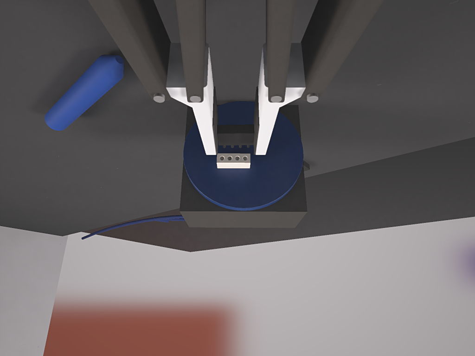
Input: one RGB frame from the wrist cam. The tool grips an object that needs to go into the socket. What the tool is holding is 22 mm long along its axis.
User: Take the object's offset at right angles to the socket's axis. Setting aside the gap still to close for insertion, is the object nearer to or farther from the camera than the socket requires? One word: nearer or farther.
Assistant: farther

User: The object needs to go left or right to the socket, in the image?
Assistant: Left
